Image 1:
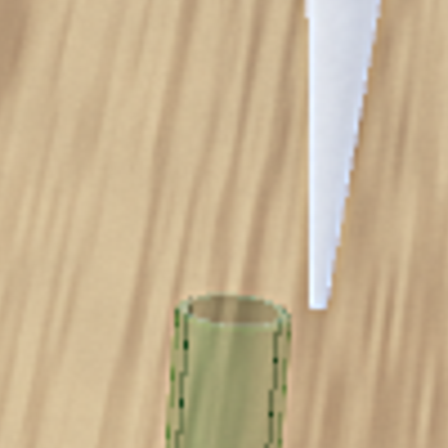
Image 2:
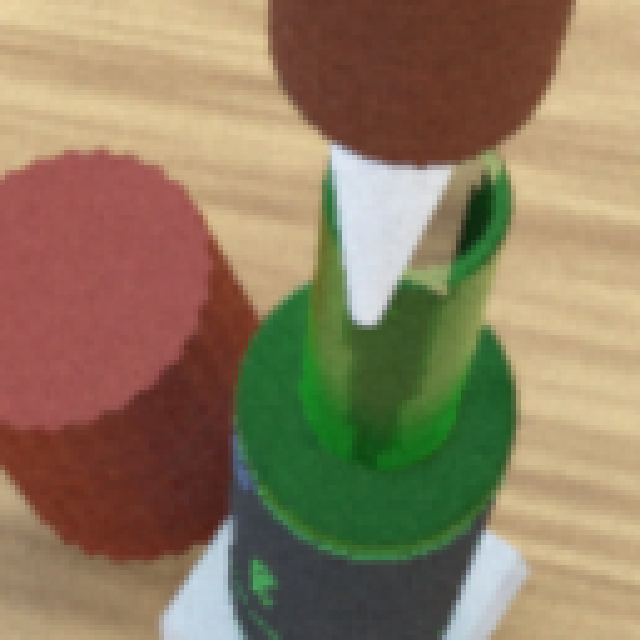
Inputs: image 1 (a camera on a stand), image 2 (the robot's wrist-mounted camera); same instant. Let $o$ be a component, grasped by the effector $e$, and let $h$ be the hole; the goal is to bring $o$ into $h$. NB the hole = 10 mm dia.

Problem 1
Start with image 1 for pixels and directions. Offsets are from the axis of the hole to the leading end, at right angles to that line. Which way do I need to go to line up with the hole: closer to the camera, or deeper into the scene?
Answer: Deeper into the scene.
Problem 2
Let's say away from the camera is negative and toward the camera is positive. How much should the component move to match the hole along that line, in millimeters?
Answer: -1.3 mm
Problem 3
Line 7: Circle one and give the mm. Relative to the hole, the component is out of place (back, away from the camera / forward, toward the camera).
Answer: Forward, toward the camera, 1.3 mm
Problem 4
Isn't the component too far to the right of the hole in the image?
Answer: Yes
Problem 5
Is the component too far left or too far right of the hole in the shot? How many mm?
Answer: Right, 8.9 mm
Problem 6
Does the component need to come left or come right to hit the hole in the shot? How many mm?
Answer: Left, 8.9 mm
